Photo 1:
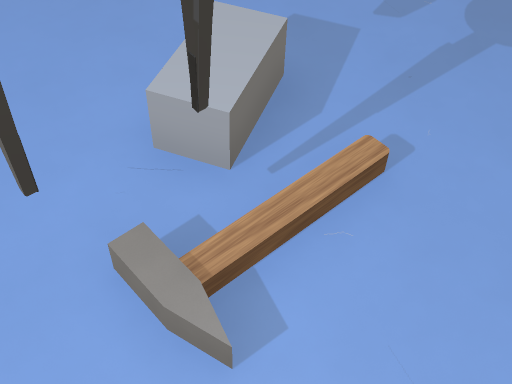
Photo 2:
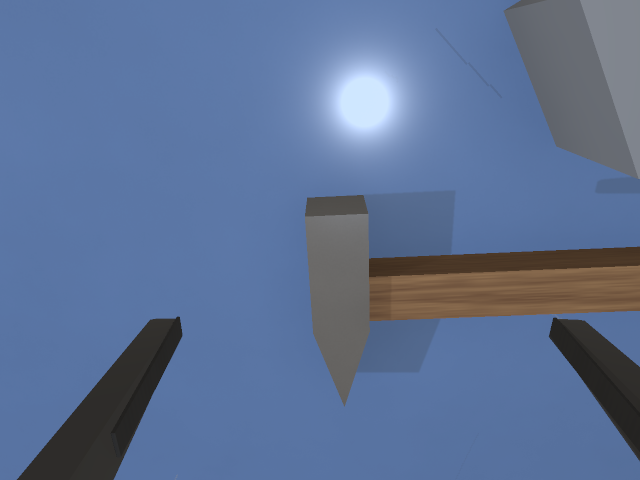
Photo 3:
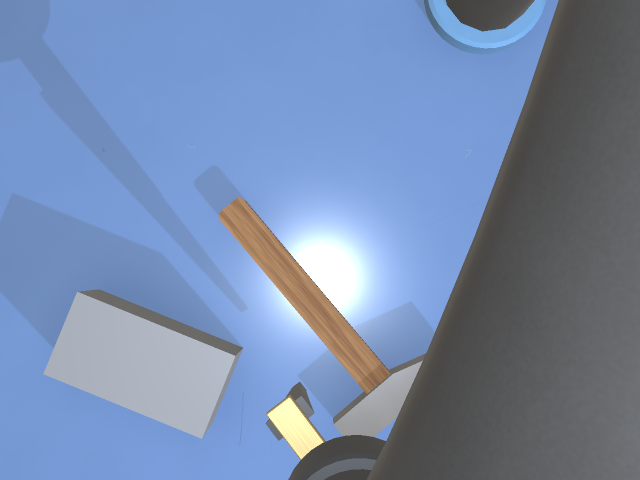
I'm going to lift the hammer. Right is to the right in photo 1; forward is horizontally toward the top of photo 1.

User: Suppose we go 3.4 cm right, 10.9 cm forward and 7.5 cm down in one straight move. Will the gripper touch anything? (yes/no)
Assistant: yes
